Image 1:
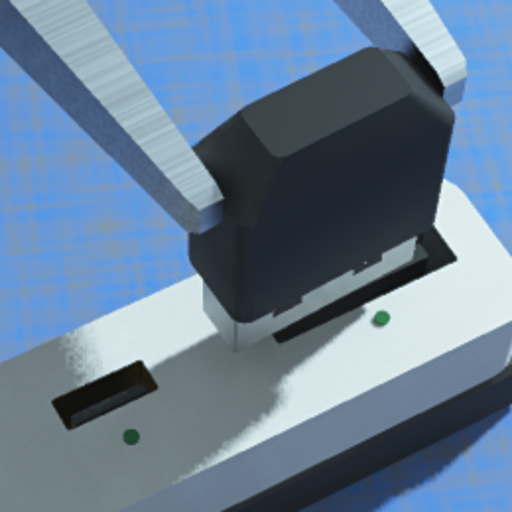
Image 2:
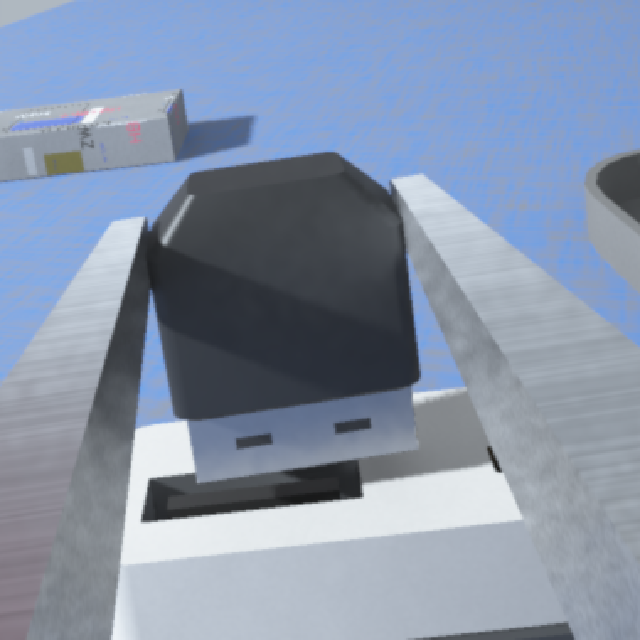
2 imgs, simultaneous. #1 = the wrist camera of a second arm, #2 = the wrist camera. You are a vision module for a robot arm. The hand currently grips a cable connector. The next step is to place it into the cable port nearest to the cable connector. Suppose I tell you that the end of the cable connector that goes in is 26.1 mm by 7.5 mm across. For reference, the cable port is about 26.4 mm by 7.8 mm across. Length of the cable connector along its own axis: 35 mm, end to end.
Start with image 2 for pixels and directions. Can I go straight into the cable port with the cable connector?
Not yet. Turn the cable connector 3.1° clockwise, as seen from its back end. Shift the cable connector 7.1 mm to the left. Then push it straight in.
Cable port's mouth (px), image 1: (354, 278)
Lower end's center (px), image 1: (308, 284)
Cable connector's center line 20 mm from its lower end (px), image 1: (318, 186)
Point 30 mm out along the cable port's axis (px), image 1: (375, 129)
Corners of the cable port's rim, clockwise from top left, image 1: (247, 297), (427, 215), (459, 260), (278, 345)
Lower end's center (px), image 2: (305, 447)
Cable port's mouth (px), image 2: (251, 487)
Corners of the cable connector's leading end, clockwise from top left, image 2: (198, 443), (406, 411), (419, 450), (197, 485)
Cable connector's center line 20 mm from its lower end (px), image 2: (282, 294)
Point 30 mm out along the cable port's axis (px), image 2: (214, 258)
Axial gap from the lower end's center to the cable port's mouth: 4.3 mm
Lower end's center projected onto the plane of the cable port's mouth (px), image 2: (310, 478)
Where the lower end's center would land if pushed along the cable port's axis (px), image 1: (306, 303)
